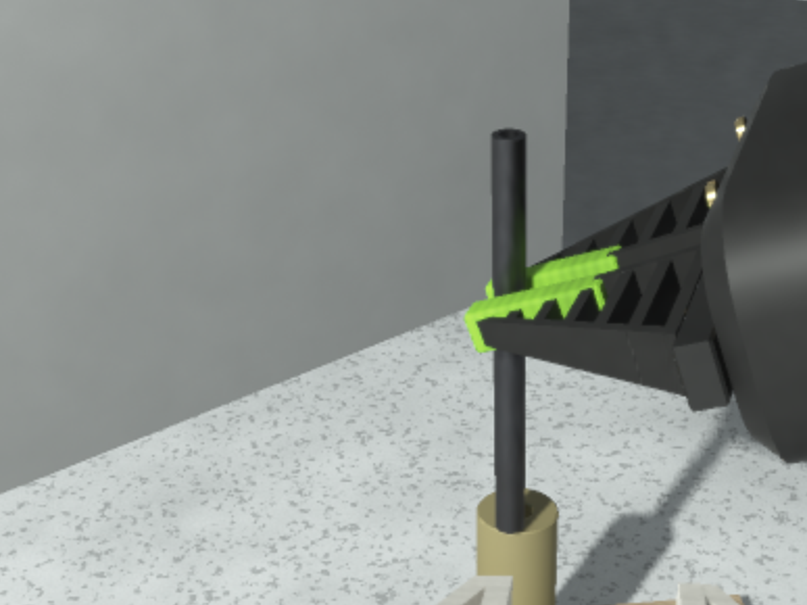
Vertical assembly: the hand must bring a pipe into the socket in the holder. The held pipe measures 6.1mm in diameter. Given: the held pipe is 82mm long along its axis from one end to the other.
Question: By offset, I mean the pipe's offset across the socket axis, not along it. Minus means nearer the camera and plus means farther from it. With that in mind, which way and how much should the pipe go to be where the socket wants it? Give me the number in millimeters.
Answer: +7.2 mm
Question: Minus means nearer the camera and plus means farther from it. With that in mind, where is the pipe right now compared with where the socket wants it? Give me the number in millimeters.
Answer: -7.2 mm
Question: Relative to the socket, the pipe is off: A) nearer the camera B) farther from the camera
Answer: A
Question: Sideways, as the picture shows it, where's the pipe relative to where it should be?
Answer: Too far left
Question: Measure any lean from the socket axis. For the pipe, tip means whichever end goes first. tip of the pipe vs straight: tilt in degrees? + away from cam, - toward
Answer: +2°
